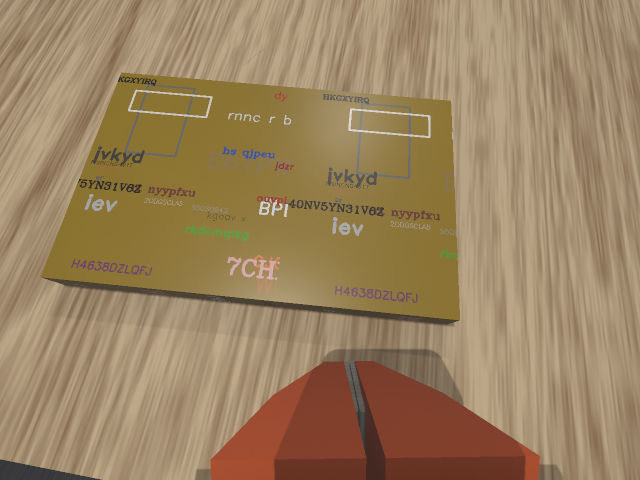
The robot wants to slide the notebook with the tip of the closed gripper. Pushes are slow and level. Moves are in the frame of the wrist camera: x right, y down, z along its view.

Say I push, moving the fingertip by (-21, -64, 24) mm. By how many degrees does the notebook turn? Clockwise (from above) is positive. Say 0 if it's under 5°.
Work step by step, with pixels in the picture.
The push goes from (348, 386) to (289, 192).
In the picture, it goes mostly up.
The center of mass is at (269, 187).
The push's line passes right of the center of mass.
Pushing up, right of the center of mass, turns it counterclockwise.
Answer: -12

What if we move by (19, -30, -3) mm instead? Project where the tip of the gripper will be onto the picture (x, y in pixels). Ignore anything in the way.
(410, 292)
